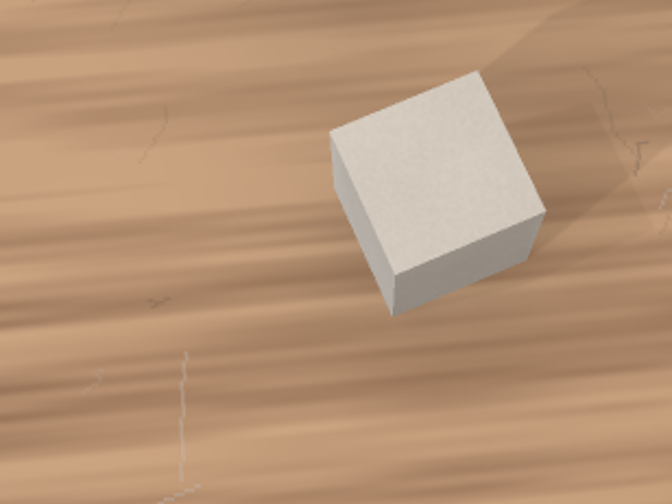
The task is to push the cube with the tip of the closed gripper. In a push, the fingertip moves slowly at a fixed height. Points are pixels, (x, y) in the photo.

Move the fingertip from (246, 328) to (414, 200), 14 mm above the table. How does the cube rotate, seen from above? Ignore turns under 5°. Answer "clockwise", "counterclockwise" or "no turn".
no turn
